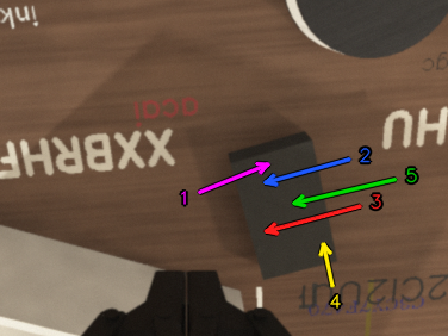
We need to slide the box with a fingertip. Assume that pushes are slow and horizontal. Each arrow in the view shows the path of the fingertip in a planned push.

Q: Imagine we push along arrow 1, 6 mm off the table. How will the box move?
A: It slides, and turns clockwise by about 35° (seen from above).
